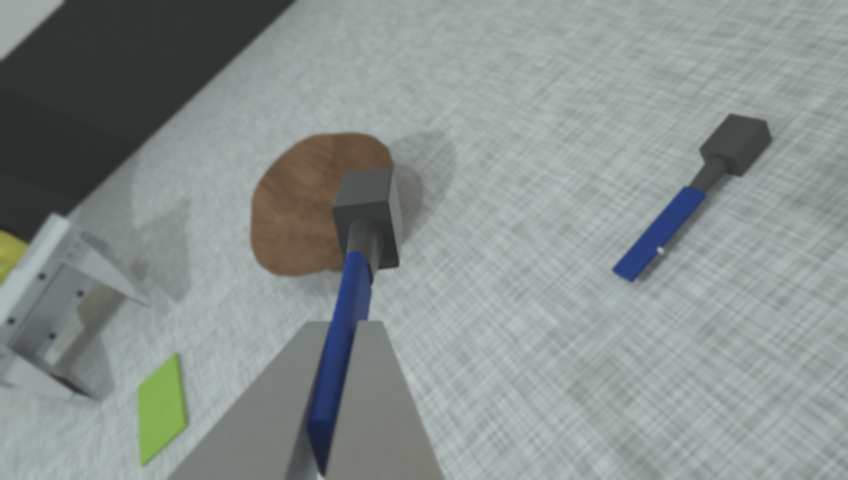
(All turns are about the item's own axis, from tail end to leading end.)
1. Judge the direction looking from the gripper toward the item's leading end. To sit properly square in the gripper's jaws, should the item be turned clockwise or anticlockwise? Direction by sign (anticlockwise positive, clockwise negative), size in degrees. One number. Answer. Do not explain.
-7

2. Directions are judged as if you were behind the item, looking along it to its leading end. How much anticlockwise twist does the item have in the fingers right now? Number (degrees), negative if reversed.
7
